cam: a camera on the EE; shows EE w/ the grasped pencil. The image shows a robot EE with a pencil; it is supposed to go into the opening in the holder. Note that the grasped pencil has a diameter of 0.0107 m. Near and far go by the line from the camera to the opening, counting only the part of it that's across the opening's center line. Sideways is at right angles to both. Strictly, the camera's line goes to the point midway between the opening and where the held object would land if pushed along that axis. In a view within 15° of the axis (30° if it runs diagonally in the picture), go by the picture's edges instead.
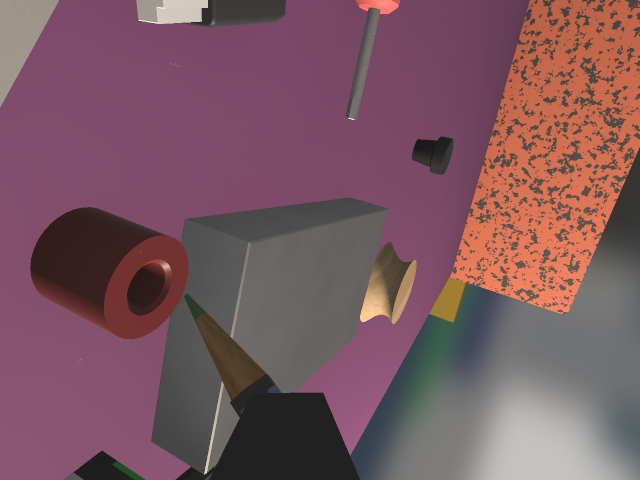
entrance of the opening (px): [150, 287]
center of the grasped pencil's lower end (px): [186, 295]
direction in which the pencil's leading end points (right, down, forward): [-0.61, -0.74, 0.27]
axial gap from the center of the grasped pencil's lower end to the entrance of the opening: 10.3 mm
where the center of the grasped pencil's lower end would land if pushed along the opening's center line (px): [152, 280]
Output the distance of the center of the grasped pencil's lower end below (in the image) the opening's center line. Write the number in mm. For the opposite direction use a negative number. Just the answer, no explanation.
-1.7
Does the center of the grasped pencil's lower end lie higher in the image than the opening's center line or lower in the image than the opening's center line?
higher
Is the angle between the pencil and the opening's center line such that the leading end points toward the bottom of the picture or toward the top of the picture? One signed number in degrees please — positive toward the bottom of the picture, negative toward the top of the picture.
-28
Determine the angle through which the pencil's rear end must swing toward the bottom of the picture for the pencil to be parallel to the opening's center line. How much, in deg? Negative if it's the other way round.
-28
